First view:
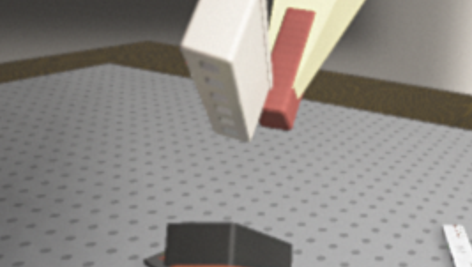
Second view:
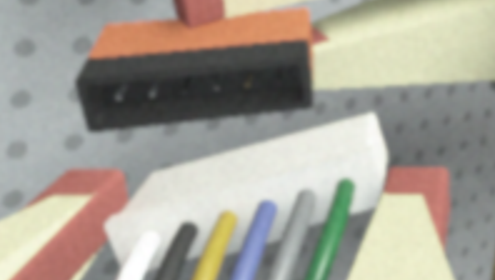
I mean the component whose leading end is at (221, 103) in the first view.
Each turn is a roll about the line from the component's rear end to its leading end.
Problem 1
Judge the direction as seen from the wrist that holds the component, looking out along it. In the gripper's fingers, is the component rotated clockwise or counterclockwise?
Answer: Counterclockwise

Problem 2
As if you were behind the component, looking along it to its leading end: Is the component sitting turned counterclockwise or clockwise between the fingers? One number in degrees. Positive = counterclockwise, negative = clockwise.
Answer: 13
